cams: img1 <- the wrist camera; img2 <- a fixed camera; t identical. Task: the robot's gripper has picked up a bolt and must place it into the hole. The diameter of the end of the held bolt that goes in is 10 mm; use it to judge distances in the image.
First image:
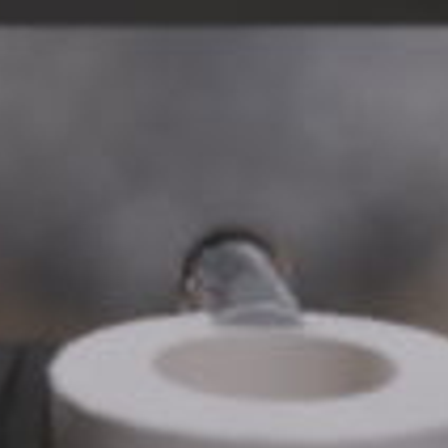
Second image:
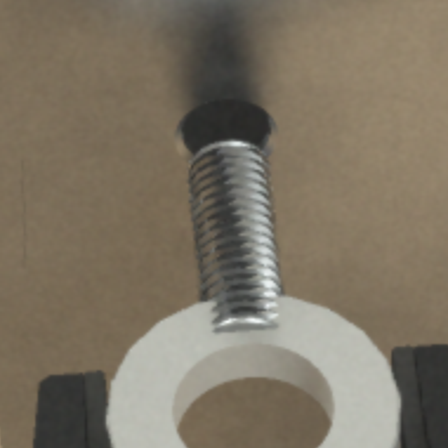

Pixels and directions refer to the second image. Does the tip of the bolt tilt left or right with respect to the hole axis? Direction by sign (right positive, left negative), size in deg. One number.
-1.2

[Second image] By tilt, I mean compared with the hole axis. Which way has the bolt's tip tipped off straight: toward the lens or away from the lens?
Toward the lens, by 3.9°.

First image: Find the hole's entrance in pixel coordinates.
[232, 281]

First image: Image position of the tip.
[234, 289]

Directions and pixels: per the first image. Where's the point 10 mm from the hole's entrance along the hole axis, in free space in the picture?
[237, 297]

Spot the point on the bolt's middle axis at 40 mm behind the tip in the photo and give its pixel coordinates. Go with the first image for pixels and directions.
[277, 417]

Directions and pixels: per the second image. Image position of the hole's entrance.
[226, 136]

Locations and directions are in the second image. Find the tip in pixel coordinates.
[228, 166]

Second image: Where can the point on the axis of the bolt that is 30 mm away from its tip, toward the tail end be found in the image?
[248, 370]

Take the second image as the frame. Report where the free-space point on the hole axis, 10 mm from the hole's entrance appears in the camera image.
[230, 196]

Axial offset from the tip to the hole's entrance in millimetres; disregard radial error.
5.0 mm

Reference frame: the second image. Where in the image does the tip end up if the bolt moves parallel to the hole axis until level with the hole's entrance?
[226, 136]

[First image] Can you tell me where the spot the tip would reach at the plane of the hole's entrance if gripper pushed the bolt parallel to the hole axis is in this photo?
[231, 281]

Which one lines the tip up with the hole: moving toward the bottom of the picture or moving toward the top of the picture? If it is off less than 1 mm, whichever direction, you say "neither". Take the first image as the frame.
neither
